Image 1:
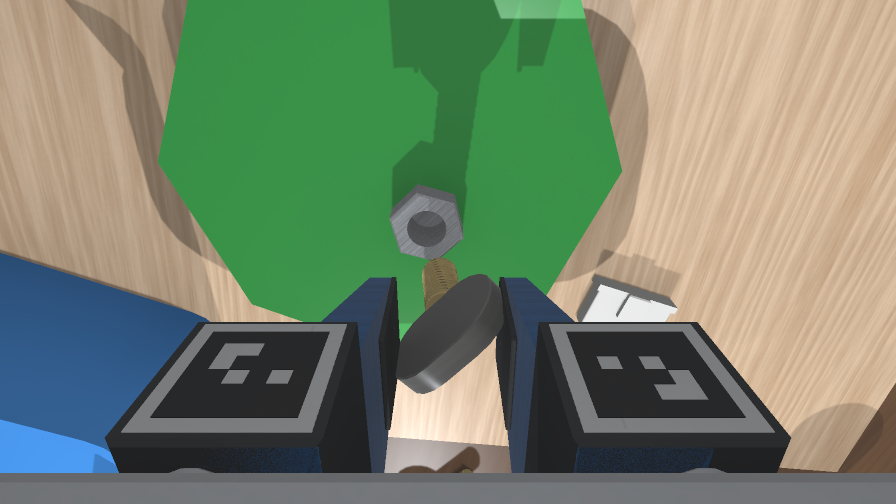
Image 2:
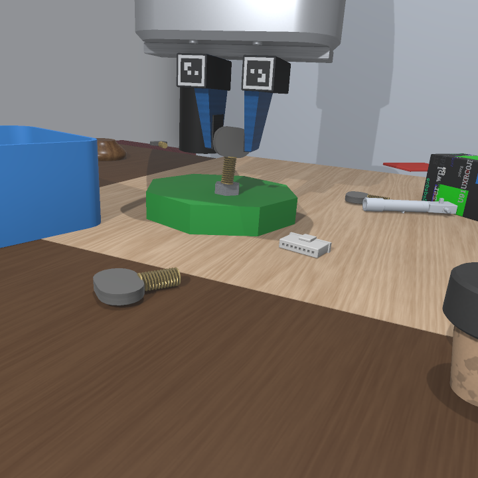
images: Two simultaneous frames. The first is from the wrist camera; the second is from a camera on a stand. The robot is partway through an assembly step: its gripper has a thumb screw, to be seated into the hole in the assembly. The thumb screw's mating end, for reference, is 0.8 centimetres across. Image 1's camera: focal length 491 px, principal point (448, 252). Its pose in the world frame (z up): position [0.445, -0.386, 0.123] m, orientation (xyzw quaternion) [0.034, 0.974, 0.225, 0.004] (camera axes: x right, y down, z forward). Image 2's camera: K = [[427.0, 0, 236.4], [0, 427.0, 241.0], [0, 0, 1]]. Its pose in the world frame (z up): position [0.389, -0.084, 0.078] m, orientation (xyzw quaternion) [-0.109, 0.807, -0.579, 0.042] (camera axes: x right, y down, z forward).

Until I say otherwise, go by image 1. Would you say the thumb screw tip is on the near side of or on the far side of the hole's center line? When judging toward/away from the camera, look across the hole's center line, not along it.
far side
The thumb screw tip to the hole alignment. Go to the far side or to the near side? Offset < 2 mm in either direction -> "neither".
near side
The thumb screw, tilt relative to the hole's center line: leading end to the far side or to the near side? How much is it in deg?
far side, 2.9°
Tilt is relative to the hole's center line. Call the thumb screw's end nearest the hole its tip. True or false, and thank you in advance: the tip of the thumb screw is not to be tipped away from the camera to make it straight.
True
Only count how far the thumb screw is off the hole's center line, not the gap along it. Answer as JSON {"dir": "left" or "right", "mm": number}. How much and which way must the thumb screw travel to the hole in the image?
{"dir": "left", "mm": 3.3}
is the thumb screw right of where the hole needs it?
yes
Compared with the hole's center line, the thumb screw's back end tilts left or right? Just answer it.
right
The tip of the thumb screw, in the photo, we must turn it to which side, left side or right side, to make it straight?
right
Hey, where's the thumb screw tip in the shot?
(439, 272)
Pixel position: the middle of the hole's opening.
(426, 229)
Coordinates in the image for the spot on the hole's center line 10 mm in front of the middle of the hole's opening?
(425, 248)
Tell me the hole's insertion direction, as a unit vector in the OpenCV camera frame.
[-0.01, -0.44, 0.90]
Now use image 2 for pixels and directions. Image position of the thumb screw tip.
(226, 183)
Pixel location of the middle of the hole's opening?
(227, 183)
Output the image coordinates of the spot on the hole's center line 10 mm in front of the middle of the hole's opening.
(228, 167)
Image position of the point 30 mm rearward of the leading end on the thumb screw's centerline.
(233, 132)
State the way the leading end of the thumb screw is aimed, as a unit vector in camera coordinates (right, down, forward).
[-0.14, 0.94, 0.30]
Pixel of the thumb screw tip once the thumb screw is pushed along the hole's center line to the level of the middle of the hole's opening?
(226, 186)
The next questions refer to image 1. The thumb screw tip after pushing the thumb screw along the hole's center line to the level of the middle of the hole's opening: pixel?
(439, 268)
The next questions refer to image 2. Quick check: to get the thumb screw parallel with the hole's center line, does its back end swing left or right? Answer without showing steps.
left
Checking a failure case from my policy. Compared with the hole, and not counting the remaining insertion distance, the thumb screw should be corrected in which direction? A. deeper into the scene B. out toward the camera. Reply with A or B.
A
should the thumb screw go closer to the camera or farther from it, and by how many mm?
farther from the camera, 10.2 mm
